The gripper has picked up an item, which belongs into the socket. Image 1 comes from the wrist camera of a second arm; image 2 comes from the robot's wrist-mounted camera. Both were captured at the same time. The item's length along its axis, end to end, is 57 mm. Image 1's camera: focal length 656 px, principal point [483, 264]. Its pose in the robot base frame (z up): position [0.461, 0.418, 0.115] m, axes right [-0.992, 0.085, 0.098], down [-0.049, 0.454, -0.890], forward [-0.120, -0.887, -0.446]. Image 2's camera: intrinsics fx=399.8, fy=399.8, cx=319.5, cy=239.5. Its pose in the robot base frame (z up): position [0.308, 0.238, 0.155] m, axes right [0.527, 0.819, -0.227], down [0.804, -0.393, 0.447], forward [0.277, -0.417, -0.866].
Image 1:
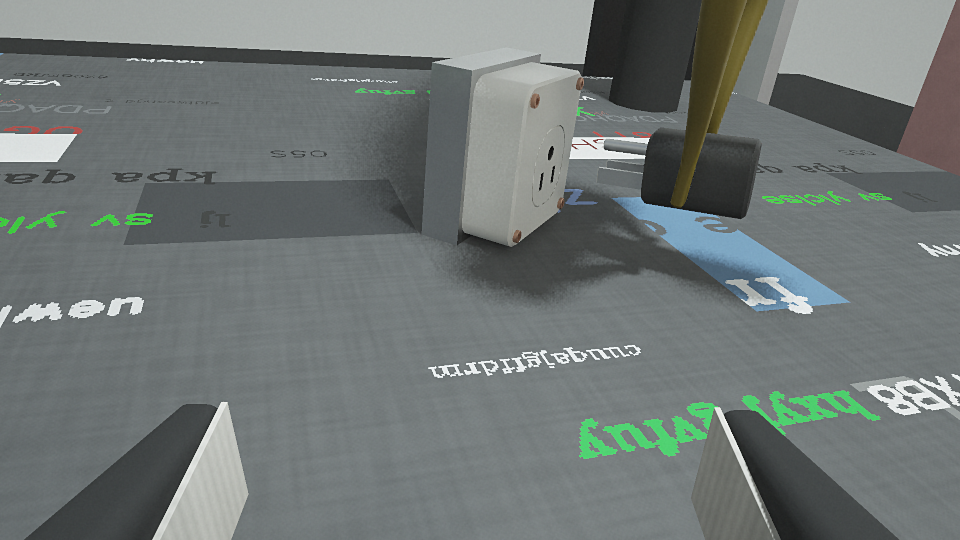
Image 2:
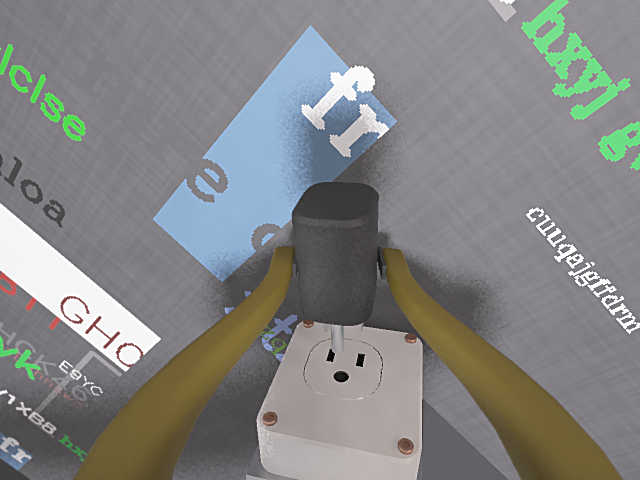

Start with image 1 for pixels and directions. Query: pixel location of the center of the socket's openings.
[548, 166]
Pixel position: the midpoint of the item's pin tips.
[603, 158]
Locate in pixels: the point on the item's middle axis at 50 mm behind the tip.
[732, 176]
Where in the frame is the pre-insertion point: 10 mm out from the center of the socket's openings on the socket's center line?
[570, 172]
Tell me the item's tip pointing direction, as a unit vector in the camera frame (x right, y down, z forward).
[-0.90, -0.20, 0.39]
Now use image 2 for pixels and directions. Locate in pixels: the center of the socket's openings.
[343, 366]
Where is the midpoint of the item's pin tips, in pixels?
[341, 338]
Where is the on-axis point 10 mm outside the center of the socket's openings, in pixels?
[344, 347]
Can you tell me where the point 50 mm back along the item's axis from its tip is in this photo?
[337, 221]
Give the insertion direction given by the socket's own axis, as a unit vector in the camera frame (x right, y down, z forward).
[0.00, 0.89, 0.46]
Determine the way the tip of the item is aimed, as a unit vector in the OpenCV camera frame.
[0.05, 0.85, 0.52]
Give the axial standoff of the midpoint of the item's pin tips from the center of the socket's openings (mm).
22.6 mm
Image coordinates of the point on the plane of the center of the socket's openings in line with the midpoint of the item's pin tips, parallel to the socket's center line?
[340, 382]
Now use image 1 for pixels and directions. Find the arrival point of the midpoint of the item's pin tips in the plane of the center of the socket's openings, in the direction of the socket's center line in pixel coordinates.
[551, 146]
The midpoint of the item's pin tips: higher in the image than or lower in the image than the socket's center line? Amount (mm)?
Higher, 8.4 mm
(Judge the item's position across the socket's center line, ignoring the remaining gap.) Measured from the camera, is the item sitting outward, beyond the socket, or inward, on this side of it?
Inward
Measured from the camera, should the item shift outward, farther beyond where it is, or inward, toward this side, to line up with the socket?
Outward
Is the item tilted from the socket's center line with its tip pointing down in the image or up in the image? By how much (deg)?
Down, 5°
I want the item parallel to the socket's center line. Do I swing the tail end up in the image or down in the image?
Down
